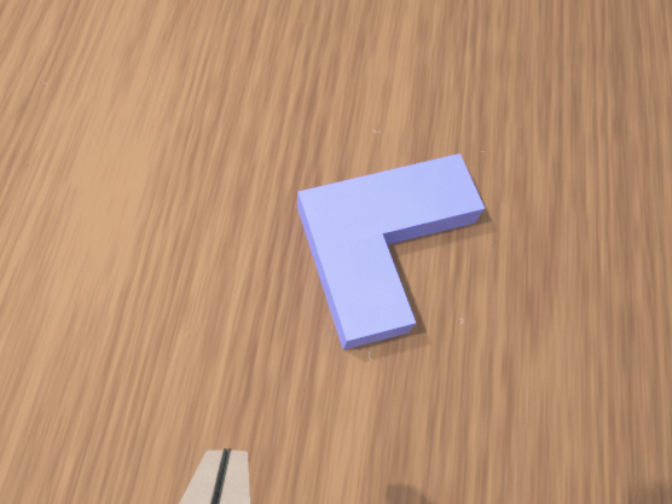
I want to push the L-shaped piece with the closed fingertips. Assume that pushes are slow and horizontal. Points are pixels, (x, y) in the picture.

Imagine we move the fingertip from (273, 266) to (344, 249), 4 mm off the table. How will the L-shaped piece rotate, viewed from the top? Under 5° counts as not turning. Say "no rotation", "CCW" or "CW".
no rotation
